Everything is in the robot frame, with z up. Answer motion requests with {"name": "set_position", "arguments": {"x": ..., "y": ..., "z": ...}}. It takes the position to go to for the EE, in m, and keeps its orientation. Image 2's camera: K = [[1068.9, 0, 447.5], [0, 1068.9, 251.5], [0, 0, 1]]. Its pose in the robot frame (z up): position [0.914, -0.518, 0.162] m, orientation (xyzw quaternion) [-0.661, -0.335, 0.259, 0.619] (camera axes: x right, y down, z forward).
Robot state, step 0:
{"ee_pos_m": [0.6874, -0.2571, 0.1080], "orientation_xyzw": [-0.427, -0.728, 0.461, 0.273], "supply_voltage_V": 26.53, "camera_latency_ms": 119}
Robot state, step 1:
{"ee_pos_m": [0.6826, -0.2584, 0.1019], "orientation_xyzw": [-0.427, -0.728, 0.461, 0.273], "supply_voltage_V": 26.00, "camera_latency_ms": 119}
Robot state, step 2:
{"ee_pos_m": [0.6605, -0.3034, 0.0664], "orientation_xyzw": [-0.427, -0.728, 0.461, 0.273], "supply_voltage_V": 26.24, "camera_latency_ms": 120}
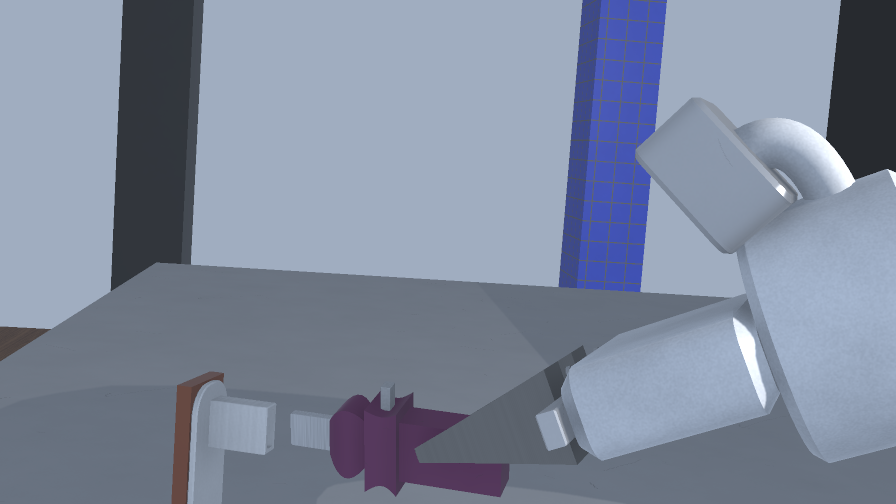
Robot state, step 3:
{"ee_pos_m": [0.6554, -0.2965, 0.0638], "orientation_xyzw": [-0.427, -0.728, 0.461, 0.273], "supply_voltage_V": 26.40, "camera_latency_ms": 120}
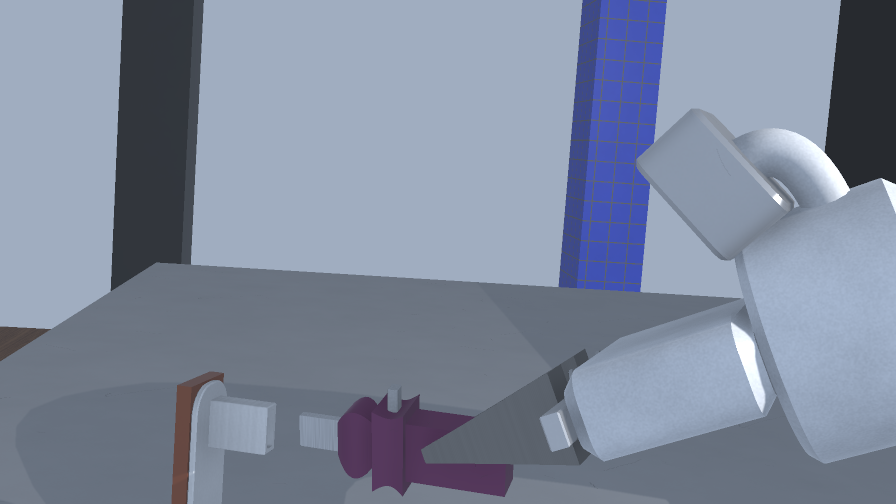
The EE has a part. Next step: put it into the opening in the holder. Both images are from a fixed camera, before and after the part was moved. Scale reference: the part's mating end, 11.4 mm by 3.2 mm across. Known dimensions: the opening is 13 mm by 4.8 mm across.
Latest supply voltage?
26.40 V
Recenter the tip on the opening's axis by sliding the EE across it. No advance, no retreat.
{"name": "set_position", "arguments": {"x": 0.6554, "y": -0.2965, "z": 0.0622}}
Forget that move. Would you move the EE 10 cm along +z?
{"name": "set_position", "arguments": {"x": 0.6554, "y": -0.2965, "z": 0.1638}}
